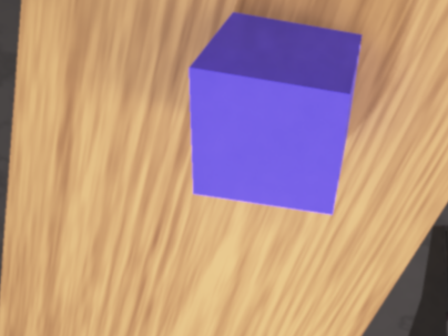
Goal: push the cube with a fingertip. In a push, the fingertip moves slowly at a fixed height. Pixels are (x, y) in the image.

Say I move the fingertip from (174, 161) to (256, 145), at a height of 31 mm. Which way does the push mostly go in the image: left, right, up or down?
right

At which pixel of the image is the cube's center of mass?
(281, 110)

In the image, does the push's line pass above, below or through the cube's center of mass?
Below it

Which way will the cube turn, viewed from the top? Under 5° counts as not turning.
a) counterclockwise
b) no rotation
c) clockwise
a
